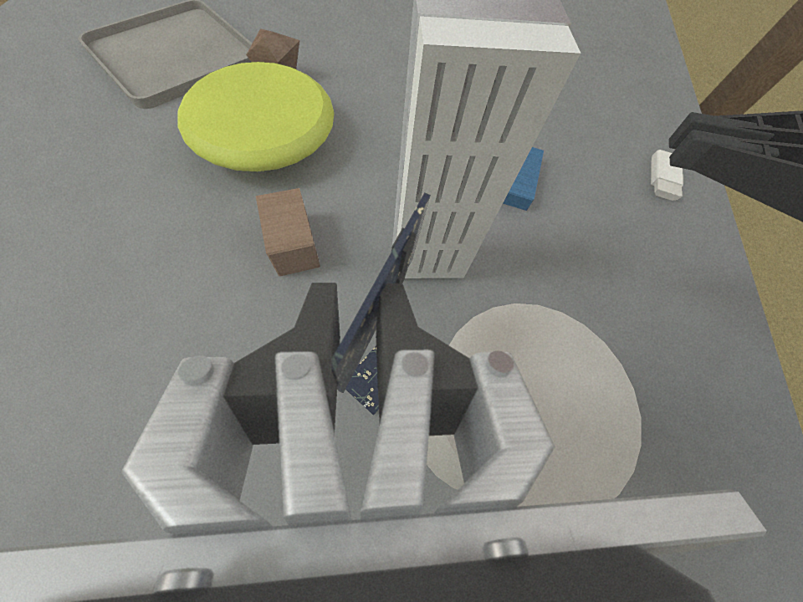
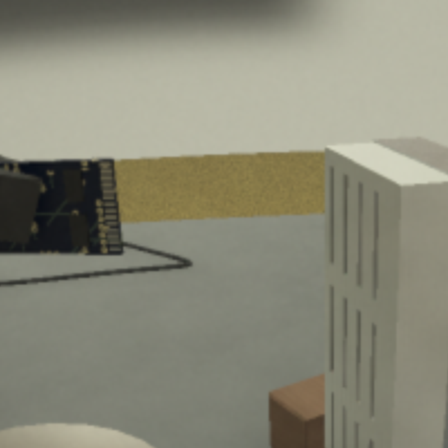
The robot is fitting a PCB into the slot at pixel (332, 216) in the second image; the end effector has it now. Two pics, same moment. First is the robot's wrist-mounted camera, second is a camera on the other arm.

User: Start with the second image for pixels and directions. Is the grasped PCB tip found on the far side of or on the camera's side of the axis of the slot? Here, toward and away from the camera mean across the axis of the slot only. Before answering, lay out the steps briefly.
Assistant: The second image: leading end at [118, 207], slot at [332, 216]
The first image: leading end at [418, 230], slot at [434, 106]
Let g be the gap along the axis, d the offset away from the second image's camera, and s the offset downward in the second image
s ≈ -9.8 mm
In the second image it looks 62.1 mm out along the axis: 0.94 g + 0.35 d + 0.01 s = 62.1
In the first image it looks -9.1 mm across the axis (right is positive): -1.0 d - 0.02 s = -9.1
Solving: g = 62.7 mm, d = 9.3 mm
Final answer: far side

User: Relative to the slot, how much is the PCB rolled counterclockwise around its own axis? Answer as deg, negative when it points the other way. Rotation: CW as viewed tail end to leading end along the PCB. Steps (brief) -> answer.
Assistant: Across its leading end, its midline runs from [112, 158] to [123, 254]
Matched to the slot, that would run from [113, 158] to [122, 255]
So it's rolled about 2° clockwise
Final answer: -2

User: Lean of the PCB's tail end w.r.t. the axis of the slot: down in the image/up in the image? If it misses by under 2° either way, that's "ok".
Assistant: up

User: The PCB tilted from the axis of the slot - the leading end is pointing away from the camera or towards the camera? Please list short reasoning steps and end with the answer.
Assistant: If it were straight, the PCB would be seen about 85° from end-on
It's seen about 111° from end-on
Its tail end leans 111 - 85 = 26° away from the camera, so its leading end points towards the camera
Final answer: towards

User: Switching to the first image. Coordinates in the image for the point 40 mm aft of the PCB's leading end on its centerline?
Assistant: [349, 357]

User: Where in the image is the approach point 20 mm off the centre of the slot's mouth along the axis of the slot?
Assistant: [439, 143]

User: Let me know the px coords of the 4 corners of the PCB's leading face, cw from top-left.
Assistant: [424, 191], [431, 194], [412, 258], [408, 256]

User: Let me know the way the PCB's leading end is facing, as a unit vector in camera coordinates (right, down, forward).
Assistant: [0.41, -0.82, 0.40]

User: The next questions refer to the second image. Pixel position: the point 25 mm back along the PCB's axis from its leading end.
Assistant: [42, 207]

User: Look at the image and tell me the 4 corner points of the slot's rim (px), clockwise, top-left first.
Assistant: [330, 166], [334, 167], [334, 265], [330, 262]

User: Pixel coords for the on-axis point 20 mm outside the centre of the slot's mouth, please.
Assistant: [269, 223]

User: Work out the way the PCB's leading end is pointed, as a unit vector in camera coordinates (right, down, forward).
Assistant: [0.99, 0.03, -0.10]

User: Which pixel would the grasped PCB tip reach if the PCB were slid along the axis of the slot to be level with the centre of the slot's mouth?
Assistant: [319, 185]

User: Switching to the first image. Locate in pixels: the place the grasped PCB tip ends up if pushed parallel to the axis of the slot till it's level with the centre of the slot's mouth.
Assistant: [405, 86]

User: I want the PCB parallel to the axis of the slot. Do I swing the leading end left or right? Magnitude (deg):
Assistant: left, 26°

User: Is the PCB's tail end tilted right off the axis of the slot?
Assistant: no
